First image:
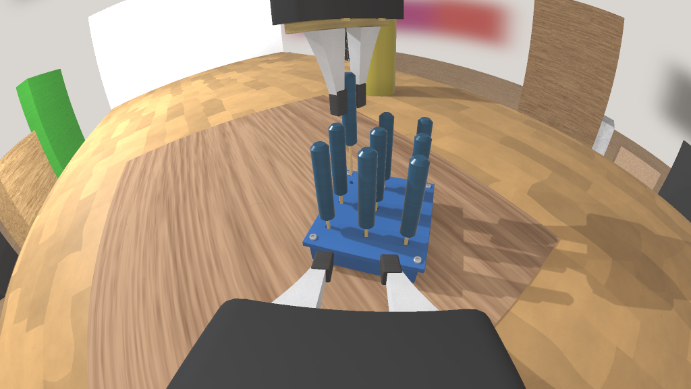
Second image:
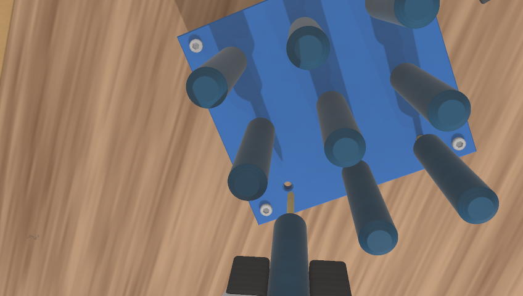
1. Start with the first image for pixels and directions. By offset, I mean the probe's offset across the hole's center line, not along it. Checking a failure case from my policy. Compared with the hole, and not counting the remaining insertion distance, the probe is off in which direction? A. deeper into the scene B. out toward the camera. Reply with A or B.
B
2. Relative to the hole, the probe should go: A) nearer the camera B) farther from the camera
B
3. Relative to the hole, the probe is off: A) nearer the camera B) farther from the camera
A
